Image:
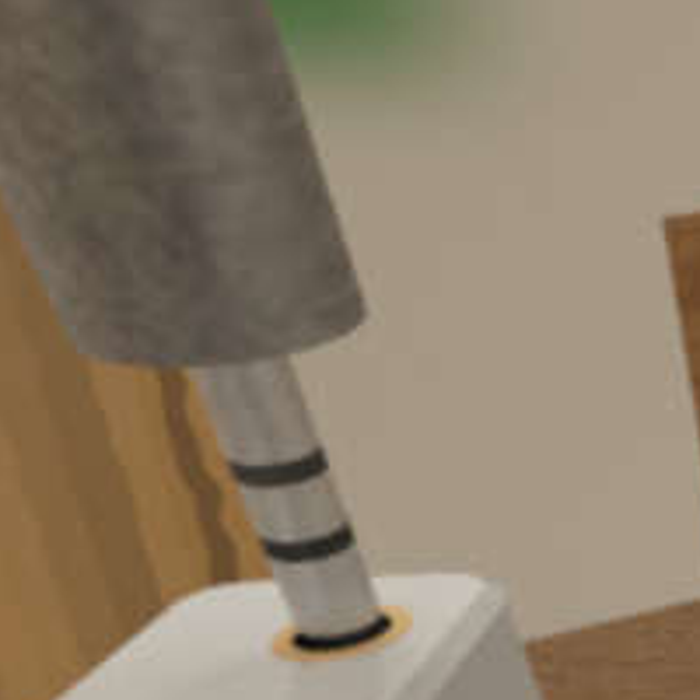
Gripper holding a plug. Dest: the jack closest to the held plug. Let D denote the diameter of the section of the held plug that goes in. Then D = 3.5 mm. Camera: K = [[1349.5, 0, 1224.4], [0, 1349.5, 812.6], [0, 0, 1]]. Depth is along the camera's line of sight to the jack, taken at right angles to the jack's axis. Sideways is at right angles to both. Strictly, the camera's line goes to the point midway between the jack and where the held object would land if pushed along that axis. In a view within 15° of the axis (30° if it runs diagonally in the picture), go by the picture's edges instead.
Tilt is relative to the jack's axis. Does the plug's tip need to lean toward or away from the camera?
It needs to lean toward the camera.
